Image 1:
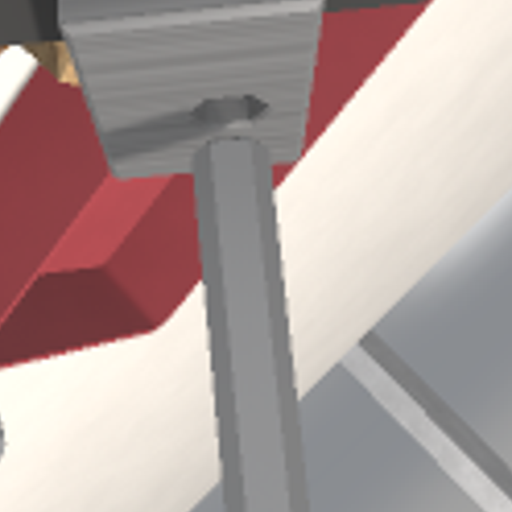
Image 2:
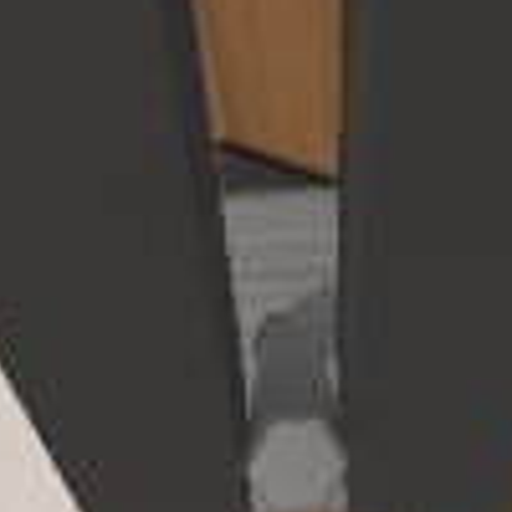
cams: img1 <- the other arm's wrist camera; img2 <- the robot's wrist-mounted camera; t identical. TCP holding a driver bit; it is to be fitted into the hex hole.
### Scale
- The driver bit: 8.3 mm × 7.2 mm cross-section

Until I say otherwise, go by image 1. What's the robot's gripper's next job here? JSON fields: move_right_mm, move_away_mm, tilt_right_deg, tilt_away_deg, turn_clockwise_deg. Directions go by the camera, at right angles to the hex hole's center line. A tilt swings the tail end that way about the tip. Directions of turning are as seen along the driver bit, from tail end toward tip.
{"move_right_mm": 0.3, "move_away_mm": 0.0, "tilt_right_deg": 0, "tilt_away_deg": 0, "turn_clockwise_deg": 0}
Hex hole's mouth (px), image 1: [228, 113]
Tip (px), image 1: [229, 148]
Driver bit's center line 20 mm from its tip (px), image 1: [248, 333]
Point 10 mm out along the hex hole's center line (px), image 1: [237, 202]
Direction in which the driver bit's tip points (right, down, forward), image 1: [-0.09, -0.97, 0.24]
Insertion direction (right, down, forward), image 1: [-0.09, -0.97, 0.24]
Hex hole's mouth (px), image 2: [287, 346]
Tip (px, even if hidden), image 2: [289, 349]
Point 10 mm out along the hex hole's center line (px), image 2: [287, 354]
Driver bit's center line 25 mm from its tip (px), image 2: [290, 372]
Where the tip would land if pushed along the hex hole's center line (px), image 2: [289, 346]
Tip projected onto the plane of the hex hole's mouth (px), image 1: [226, 113]
